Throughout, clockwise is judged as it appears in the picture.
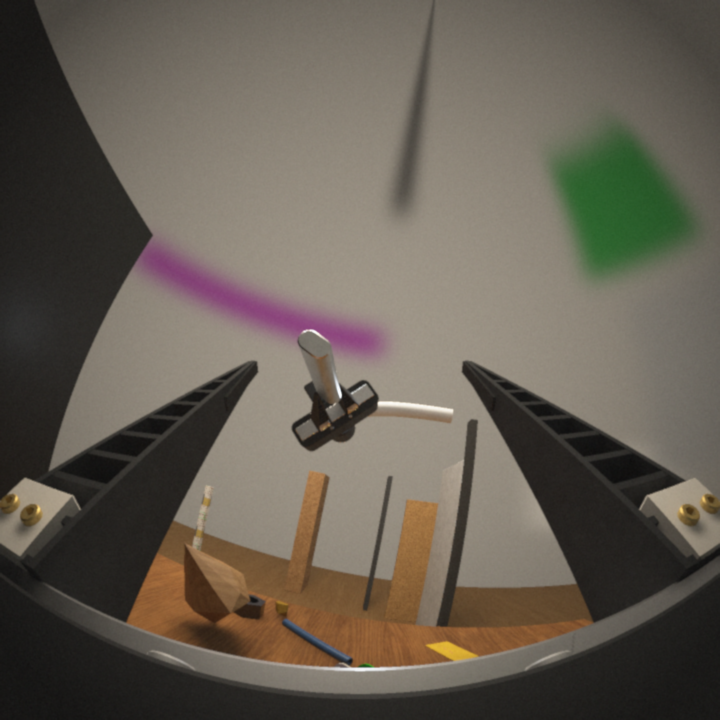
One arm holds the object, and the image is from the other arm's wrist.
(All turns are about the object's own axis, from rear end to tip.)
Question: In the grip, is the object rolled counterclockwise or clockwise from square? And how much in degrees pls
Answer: Counterclockwise, 18°
